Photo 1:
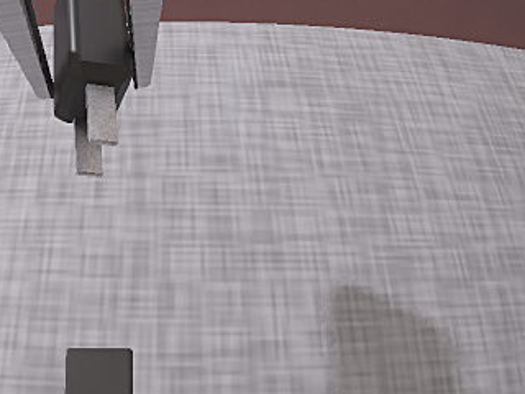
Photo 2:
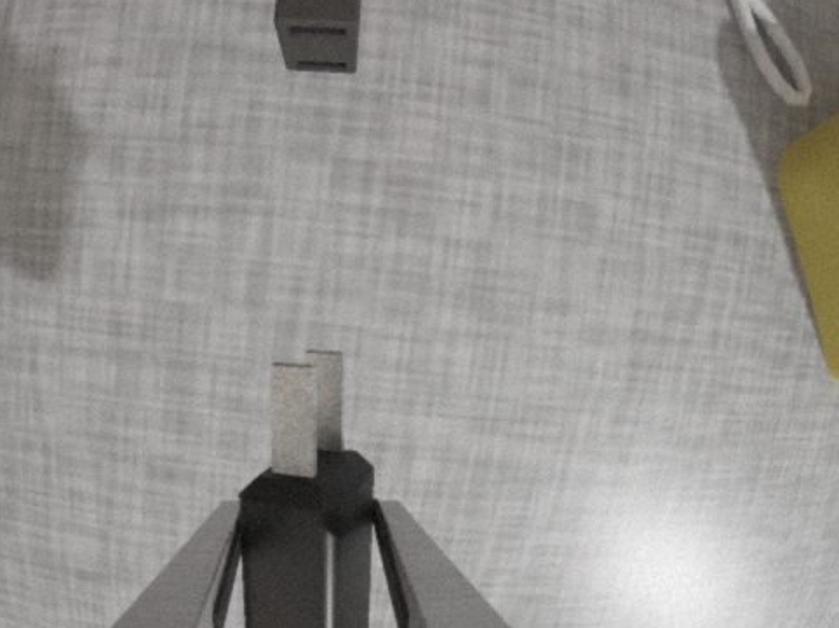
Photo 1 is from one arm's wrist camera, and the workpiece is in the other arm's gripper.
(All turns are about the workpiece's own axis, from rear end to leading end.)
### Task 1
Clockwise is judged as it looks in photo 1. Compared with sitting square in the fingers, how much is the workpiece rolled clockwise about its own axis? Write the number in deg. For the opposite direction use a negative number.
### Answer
21
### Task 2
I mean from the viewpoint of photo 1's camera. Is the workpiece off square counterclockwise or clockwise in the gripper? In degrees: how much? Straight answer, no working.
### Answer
Clockwise, 21°
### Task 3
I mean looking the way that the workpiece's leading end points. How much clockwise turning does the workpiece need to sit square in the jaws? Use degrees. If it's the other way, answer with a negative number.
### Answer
21
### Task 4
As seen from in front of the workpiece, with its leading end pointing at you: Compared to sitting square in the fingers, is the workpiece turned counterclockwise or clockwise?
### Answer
Clockwise
